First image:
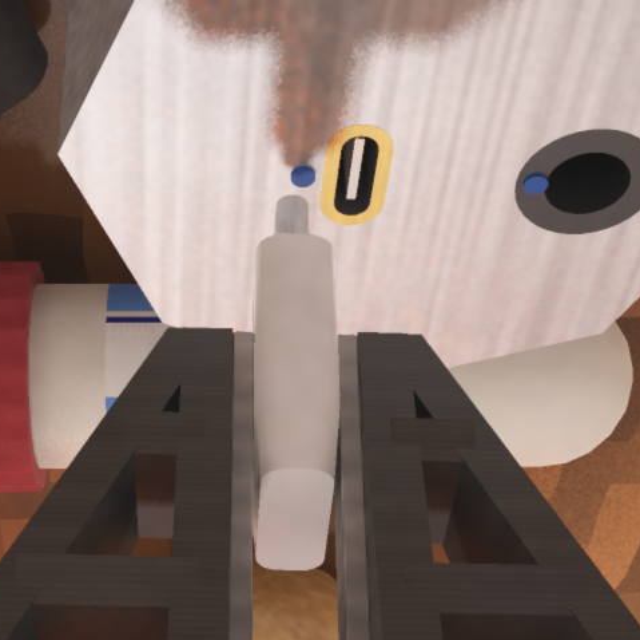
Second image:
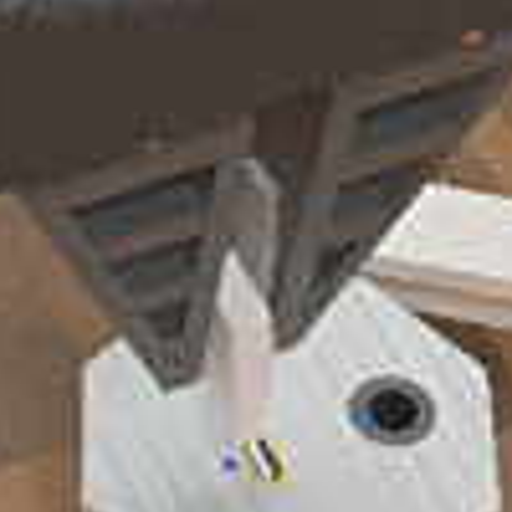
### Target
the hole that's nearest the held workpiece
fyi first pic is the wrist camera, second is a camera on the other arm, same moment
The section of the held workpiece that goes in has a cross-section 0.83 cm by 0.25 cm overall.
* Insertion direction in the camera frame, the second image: [-0.01, 0.48, 0.88]
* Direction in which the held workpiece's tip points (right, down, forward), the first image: [0.00, -0.82, 0.58]
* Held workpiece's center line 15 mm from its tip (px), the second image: (228, 359)
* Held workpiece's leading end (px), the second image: (223, 435)
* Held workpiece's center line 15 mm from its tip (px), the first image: (291, 380)
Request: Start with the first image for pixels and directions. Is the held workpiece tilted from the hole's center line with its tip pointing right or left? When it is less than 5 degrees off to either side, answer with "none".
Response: none
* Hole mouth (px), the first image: (355, 176)
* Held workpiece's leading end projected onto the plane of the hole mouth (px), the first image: (287, 172)
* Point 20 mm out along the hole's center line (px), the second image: (274, 356)
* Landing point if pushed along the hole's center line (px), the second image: (220, 466)
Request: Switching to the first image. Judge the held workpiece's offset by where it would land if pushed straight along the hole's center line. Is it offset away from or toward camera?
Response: Toward
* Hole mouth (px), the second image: (260, 454)
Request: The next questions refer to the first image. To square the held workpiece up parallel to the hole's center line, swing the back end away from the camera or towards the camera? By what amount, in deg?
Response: 2 degrees away
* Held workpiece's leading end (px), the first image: (290, 231)
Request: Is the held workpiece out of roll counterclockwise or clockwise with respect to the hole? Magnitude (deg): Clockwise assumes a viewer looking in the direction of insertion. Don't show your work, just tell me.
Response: 1 degree counterclockwise
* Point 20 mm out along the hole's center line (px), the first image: (371, 371)
